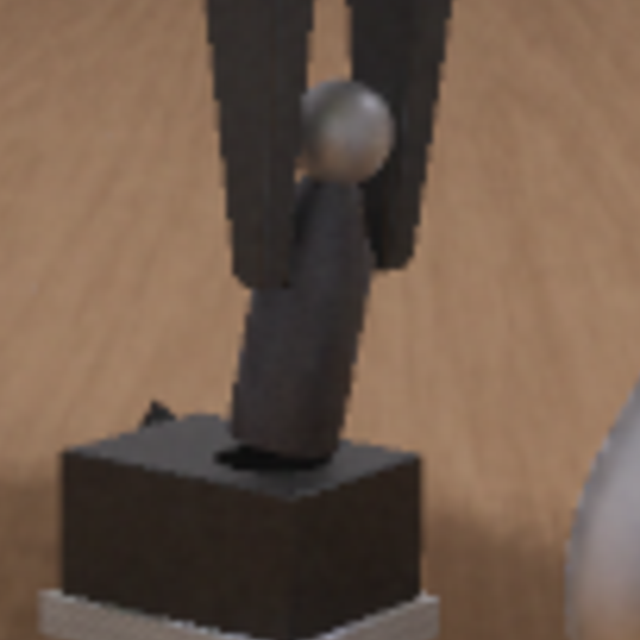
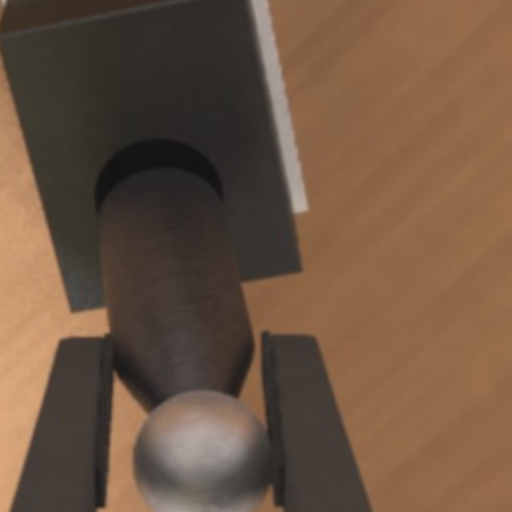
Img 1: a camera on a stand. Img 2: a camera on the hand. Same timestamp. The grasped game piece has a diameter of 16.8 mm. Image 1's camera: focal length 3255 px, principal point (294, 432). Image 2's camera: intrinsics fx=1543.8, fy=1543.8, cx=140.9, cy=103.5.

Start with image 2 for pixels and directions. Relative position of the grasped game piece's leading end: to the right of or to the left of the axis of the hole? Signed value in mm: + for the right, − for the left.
0.3
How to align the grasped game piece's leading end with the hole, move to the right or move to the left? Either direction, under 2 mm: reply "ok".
ok
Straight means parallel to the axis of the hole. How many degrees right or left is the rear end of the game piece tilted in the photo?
6.2° right.
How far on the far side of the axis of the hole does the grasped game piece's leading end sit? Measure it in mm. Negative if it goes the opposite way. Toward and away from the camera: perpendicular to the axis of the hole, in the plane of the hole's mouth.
1.9
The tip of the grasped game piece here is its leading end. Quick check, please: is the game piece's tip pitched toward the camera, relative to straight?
Yes
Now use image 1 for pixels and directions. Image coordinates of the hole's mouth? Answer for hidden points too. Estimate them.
(271, 458)
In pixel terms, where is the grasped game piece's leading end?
(282, 441)
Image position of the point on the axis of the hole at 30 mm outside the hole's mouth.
(275, 254)
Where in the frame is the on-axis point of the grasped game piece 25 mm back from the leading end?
(313, 274)
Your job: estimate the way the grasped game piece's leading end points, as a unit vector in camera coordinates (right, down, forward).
[-0.18, 0.95, 0.25]
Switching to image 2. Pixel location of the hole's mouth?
(158, 197)
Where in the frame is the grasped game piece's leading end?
(160, 219)
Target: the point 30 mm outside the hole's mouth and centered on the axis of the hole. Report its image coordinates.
(156, 313)
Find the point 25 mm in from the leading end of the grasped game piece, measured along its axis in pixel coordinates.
(181, 339)
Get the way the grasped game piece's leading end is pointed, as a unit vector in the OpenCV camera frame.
[-0.09, -0.50, 0.86]
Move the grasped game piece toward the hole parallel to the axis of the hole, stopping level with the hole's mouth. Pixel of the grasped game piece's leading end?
(160, 210)
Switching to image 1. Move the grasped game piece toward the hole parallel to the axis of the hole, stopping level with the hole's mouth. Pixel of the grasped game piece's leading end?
(281, 460)
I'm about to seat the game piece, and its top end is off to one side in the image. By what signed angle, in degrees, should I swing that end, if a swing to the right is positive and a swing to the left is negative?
-9.2°
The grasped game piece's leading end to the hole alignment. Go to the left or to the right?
Left
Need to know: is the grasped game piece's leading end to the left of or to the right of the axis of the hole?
Right
